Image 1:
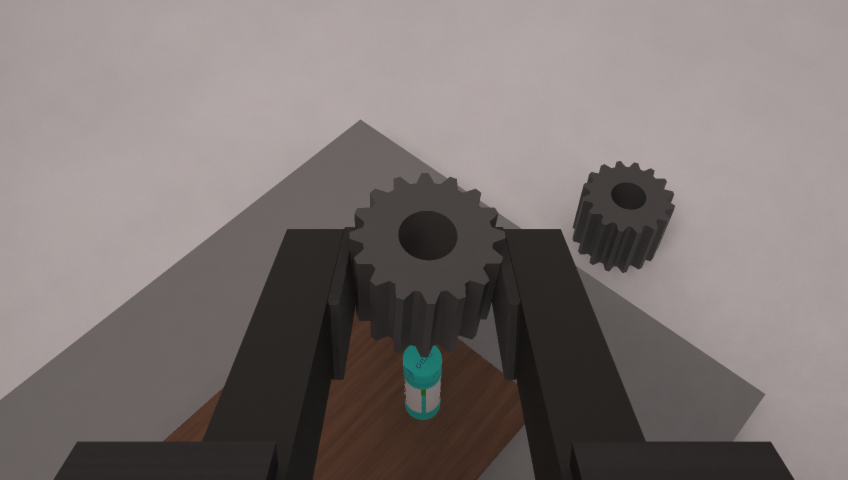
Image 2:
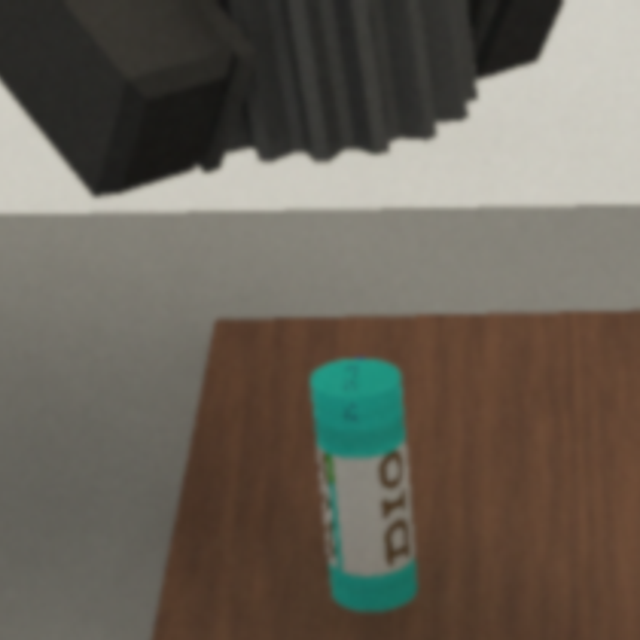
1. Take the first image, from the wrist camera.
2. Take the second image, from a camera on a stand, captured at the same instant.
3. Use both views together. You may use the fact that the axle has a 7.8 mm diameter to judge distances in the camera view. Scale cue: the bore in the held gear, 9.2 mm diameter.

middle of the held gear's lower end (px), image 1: [421, 293]
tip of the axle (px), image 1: [422, 358]
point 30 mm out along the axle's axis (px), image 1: [421, 278]
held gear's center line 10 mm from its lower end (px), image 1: [424, 264]
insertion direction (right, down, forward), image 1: [0.00, 0.58, 0.82]
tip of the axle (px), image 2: [355, 377]
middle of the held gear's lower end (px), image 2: [332, 107]
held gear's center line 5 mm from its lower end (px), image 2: [323, 49]
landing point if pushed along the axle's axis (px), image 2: [356, 378]
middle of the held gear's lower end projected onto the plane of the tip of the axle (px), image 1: [422, 358]
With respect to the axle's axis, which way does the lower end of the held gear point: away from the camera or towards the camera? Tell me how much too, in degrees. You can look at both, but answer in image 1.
2.3° away
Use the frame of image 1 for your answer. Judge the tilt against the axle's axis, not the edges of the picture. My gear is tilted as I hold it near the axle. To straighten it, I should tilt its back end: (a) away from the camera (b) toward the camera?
a
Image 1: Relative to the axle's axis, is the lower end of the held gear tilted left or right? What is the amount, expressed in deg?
3.0° left
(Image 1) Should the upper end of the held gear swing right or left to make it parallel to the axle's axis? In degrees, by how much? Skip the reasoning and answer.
3.0° left
